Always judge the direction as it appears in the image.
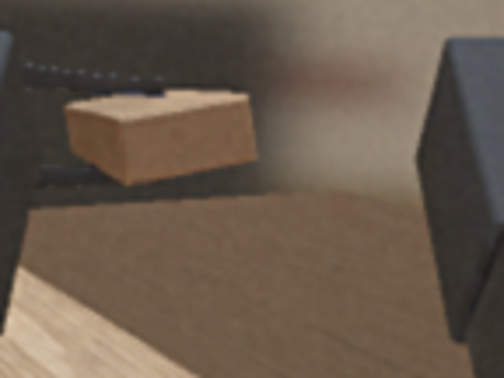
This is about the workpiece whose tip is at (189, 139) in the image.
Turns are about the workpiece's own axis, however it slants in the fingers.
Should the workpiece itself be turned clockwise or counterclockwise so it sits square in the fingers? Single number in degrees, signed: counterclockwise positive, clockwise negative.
-12
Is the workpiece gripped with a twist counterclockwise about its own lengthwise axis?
yes
